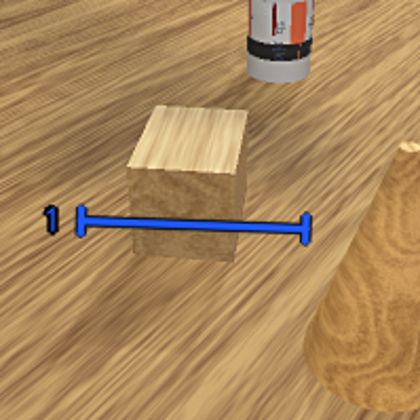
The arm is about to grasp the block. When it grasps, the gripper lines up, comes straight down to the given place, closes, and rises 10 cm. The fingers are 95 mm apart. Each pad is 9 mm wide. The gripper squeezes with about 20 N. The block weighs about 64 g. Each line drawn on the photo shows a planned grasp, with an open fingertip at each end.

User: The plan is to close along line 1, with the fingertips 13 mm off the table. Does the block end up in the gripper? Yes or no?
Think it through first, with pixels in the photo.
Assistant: Open fingertips: (81, 220) and (305, 229)
Way in: clear.
The fingers overlap it by 30 mm from their tips.
Width at the pads: 42 mm
Once gripped, the pads press on it head-on.
Weight: about 64 g
Center of mass: (193, 179), 22 mm horizontally from the middle of where it's gripped
The pads can hold that.
Answer: Yes
